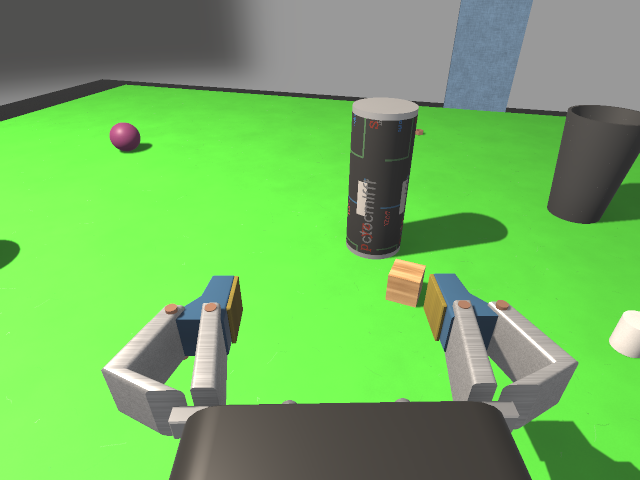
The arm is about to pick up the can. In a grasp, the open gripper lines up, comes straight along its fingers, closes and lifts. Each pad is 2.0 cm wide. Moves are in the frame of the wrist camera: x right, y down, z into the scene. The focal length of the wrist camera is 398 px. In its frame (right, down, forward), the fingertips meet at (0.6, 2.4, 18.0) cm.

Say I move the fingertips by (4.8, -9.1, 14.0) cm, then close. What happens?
A finger catches its edge, and pushes it aside.

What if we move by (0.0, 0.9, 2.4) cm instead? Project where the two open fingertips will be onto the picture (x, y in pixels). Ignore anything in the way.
(250, 303) and (413, 301)

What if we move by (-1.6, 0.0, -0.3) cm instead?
(202, 294) and (391, 292)
